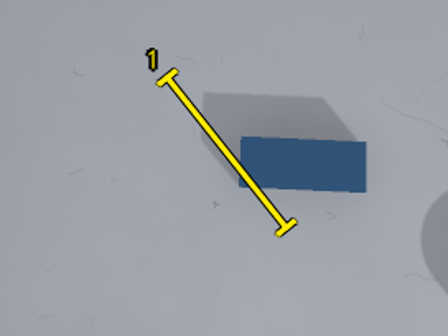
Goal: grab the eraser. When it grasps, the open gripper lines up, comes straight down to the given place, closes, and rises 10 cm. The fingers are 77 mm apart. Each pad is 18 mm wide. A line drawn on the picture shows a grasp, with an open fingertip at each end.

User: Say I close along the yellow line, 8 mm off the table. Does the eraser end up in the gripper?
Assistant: No.
